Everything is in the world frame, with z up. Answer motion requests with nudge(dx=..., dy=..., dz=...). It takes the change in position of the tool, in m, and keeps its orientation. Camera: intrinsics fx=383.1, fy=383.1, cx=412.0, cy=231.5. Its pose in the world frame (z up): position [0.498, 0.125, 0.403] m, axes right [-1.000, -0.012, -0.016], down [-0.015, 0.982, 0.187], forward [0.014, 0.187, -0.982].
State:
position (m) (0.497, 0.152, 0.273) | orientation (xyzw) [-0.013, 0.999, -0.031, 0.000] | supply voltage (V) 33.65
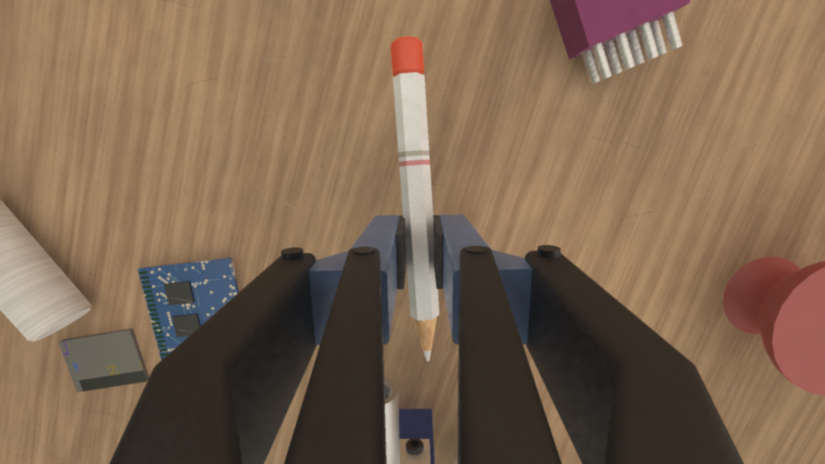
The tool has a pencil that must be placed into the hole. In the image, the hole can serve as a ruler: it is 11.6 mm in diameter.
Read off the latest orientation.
[-0.013, 0.999, -0.031, 0.000]
